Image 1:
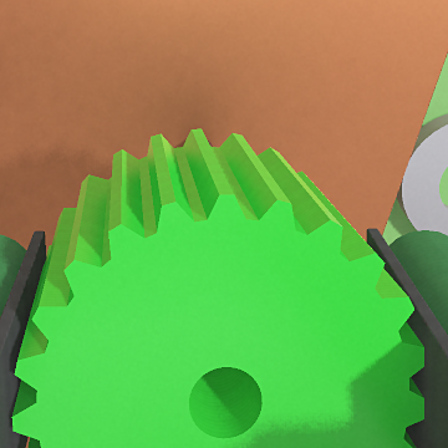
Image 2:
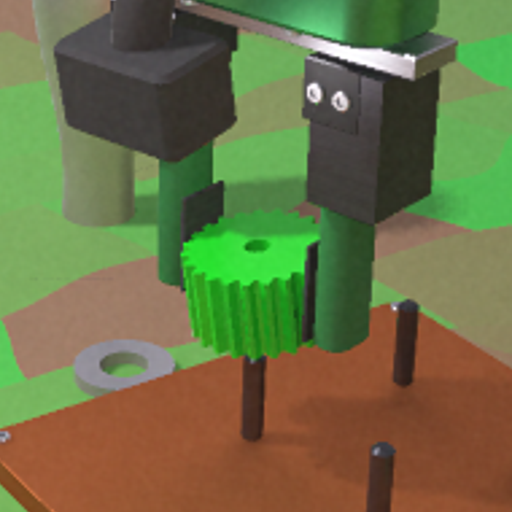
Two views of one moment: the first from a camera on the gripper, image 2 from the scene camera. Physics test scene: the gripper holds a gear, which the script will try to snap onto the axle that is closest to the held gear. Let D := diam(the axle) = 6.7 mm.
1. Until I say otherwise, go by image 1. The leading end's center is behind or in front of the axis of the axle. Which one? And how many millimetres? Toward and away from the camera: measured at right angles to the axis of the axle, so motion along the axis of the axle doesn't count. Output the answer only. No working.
behind, 0.5 mm

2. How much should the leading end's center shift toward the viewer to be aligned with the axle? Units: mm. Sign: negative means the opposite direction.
+0.5

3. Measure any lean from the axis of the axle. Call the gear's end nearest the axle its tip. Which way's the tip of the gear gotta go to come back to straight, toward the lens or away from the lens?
Toward

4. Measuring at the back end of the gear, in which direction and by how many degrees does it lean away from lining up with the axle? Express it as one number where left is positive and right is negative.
-5°

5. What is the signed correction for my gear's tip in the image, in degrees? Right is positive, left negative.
5°

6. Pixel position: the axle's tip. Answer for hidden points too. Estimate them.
(207, 224)

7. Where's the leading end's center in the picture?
(196, 277)

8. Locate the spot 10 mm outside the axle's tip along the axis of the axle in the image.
(213, 263)

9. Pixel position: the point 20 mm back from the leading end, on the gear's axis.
(219, 378)

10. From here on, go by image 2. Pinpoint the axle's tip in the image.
(255, 353)

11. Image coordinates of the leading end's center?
(265, 318)

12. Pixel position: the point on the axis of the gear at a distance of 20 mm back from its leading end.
(258, 256)

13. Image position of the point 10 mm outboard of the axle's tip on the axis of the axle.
(256, 322)

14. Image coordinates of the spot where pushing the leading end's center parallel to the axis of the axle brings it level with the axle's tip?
(263, 355)

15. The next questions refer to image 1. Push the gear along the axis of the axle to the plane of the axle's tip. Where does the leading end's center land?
(191, 229)

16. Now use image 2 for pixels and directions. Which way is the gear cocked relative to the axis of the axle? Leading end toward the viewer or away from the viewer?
away

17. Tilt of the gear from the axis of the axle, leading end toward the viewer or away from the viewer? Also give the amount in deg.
away, 3°
